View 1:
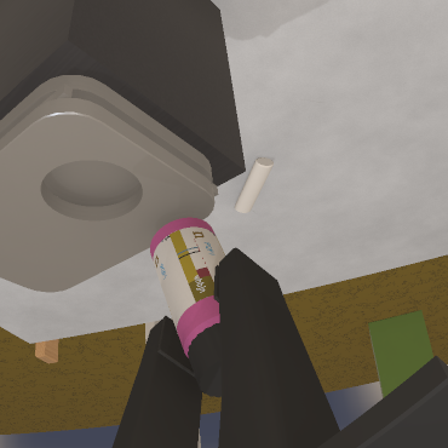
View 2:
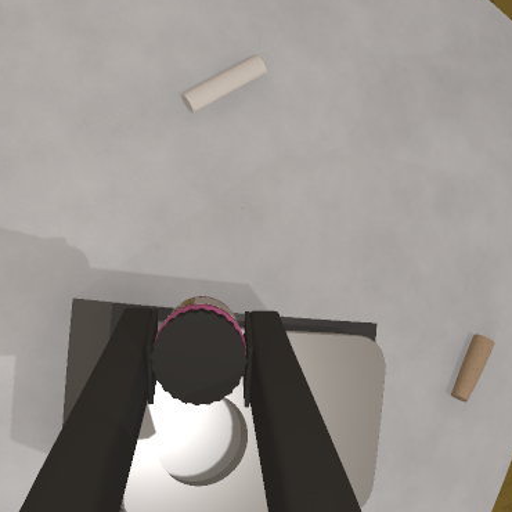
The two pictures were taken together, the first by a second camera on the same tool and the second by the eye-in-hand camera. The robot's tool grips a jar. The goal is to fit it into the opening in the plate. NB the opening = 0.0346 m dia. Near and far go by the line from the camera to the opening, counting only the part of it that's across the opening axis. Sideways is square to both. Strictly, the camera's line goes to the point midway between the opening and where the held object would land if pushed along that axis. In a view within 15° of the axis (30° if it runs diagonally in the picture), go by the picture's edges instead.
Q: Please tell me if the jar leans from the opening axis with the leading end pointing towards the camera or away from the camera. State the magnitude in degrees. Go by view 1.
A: 18° away
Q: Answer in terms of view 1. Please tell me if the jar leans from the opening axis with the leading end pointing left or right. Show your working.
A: Leading end at (181, 240)
30 mm back along its center line: (205, 298)
If it were straight, that would be at (186, 315)
The difference has a component of 17.3 px right
At about 2.96 px/mm, that's 17.3 / 2.96 = 5.8 mm
Its rear end leans asin(5.8 / 30) = 11° that way, so its leading end points left
=> left
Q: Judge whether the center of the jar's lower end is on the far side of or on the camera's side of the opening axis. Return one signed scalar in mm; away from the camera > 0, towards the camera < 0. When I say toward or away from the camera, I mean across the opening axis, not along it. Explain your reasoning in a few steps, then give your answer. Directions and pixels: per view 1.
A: View 1: leading end at (181, 240), opening at (91, 192)
View 2: leading end at (202, 331), opening at (203, 440)
Let g be the gap along the axis, d the offset away from view 1's camera, and s the offset to the right in view 1
s ≈ 31.3 mm
In view 1 it looks 15.9 mm out along the axis: 0.81 g + 0.58 d - 0.06 s = 15.9
In view 2 it looks -30.8 mm across the axis (down is positive): -0.97 d - 0.24 s = -30.8
Solving: g = 4.8 mm, d = 24.0 mm
=> 24.0
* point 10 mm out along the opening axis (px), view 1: (90, 217)
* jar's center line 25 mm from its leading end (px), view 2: (201, 340)
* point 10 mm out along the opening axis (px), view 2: (213, 446)
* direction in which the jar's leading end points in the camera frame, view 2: [0.01, 0.06, 1.00]
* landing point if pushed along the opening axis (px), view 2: (197, 330)
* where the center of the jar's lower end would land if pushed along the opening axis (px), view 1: (180, 229)
